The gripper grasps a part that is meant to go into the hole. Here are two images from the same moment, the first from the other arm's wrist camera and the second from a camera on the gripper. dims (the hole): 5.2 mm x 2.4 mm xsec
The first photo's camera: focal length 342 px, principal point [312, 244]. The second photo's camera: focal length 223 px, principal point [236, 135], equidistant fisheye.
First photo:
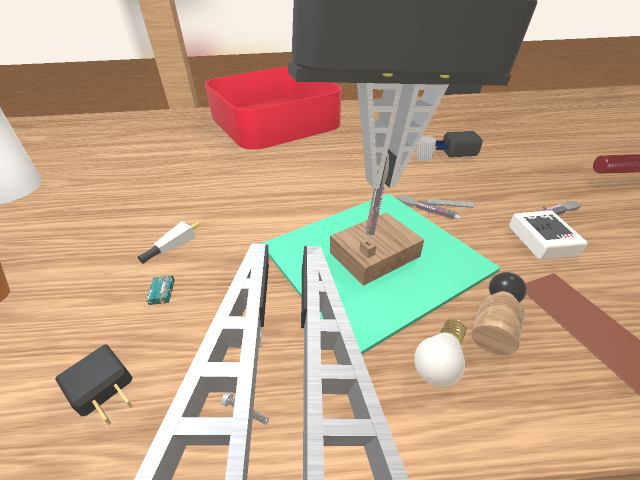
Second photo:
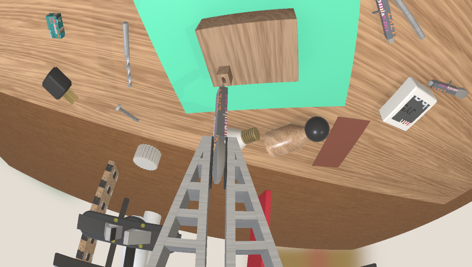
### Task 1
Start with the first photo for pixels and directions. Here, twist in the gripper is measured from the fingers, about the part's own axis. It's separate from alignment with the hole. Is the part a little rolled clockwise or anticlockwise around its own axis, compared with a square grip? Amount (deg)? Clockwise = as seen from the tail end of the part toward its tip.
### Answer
Can't tell exactly from this view: somewhere between 24° clockwise and 19° anticlockwise. I'd look again from closer, or from another side.
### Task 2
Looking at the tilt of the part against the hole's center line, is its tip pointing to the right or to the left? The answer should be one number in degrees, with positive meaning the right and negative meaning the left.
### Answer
-5
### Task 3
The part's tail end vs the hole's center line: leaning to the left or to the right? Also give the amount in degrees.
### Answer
Right, 5°
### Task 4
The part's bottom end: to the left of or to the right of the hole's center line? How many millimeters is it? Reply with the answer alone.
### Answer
Left, 0.2 mm
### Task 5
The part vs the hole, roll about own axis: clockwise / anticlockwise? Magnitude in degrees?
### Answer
Hard to tell from this view: somewhere between 53° clockwise and 11° clockwise. A closer look or another angle would help.
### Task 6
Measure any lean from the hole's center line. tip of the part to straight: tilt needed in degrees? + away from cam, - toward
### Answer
+5°
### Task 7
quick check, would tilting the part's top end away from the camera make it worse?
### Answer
yes
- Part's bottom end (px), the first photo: [368, 237]
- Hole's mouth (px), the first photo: [368, 243]
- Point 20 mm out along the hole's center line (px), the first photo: [370, 222]
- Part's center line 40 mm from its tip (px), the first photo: [378, 190]
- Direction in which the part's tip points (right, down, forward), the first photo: [-0.08, 0.80, 0.60]
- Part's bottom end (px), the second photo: [222, 85]
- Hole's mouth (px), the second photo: [223, 80]
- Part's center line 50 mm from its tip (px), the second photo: [218, 151]
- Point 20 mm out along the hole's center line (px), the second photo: [218, 101]
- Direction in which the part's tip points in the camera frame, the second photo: [-0.01, -0.78, 0.62]
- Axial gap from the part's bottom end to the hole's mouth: 6.0 mm
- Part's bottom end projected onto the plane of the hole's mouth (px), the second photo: [223, 80]
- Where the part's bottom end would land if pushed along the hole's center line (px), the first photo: [368, 243]
